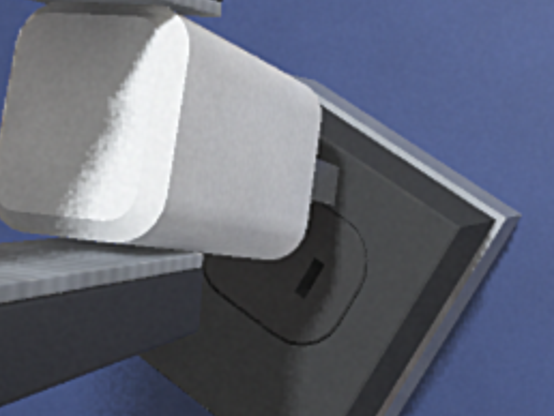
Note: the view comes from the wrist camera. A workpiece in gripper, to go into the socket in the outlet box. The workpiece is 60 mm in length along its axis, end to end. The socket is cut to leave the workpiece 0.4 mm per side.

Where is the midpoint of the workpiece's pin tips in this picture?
(298, 182)
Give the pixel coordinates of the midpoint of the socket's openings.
(280, 257)
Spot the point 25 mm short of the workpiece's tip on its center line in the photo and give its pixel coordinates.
(227, 160)
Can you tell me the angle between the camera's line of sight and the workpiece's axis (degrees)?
25
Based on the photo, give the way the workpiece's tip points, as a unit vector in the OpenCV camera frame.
[0.25, 0.16, 0.96]
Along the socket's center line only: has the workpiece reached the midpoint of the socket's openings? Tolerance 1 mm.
yes
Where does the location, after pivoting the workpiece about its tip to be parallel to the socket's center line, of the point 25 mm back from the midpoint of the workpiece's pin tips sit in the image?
(223, 184)
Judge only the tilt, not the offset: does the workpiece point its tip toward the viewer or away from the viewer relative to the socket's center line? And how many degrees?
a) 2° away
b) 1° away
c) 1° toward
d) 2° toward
a
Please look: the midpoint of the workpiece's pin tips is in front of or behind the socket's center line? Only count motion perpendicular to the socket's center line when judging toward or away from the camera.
in front
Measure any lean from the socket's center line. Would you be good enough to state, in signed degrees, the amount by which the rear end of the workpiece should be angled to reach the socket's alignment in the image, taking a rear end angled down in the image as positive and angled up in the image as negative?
+8°
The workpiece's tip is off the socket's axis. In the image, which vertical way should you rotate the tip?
Up
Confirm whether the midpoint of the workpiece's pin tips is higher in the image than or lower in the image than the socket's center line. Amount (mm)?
12.4 mm higher
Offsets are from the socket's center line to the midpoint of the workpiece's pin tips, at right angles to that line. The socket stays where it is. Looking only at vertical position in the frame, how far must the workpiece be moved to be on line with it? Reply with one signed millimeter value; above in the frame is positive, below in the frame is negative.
-12.4 mm
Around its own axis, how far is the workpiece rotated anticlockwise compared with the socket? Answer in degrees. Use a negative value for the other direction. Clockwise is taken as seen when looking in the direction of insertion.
28
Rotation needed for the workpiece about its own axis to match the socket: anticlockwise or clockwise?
clockwise
